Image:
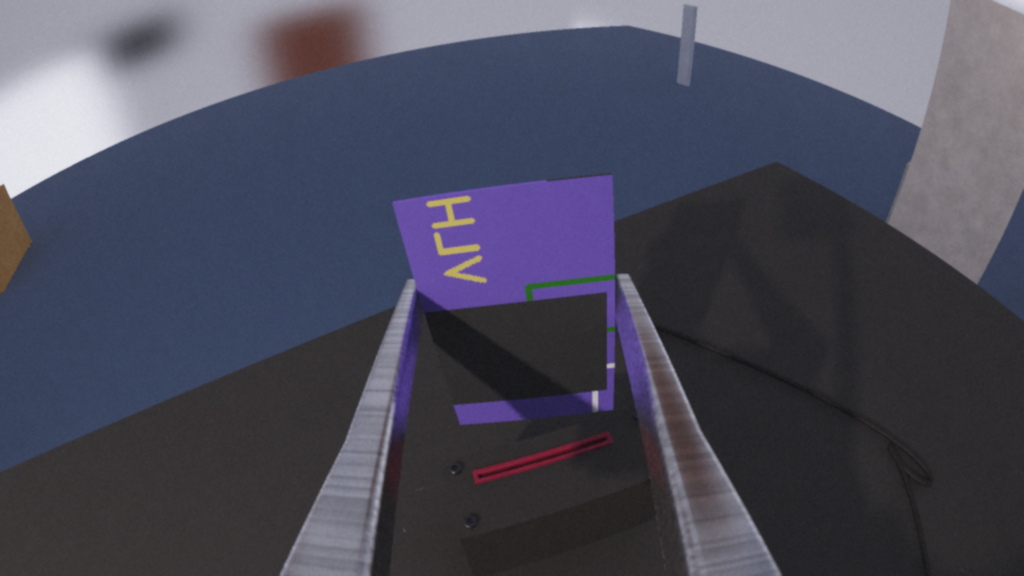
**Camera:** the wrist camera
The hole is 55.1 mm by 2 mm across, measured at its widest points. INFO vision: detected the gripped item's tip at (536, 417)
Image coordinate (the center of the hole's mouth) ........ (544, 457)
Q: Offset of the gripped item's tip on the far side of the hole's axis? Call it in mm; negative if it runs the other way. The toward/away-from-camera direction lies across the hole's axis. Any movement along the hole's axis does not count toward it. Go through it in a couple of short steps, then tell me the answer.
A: Tip at (536, 417), hole at (544, 457)
Gap along the axis ≈ 30.3 mm
Pushed straight in, it lands at (535, 460)
Its miss has a component of 3.0 px to the near side
Scale that way ≈ 2.13 px/mm
Offset = 3.0 / 2.13 = 1.4 mm
=> -1.4

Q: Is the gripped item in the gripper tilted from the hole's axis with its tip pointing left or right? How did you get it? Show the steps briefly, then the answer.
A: Tip at (536, 417)
50 mm back along its center line: (519, 304)
If it were straight, that would be at (537, 312)
The difference has a component of 19.4 px left
At about 3.62 px/mm, that's 19.4 / 3.62 = 5.4 mm
Its top leans asin(5.4 / 50) = 6° that way, so its tip points right
=> Right

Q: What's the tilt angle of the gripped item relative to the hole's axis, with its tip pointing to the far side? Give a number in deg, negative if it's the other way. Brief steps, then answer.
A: If it were straight, the gripped item would be seen about 35° from end-on
It's seen about 39° from end-on
Its top leans 39 - 35 = 4° to the far side, so its tip points to the near side
=> -4

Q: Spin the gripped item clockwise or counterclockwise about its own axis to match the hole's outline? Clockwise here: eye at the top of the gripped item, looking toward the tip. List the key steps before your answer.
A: Across its tip, its midline runs from (464, 423) to (609, 409)
Matched to the hole, that would run from (465, 439) to (603, 394)
So it's rolled about 16° clockwise
=> Counterclockwise
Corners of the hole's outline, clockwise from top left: (478, 473), (605, 436), (607, 440), (479, 477)
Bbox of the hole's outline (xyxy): [478, 436, 607, 477]
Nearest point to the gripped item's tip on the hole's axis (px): (547, 414)
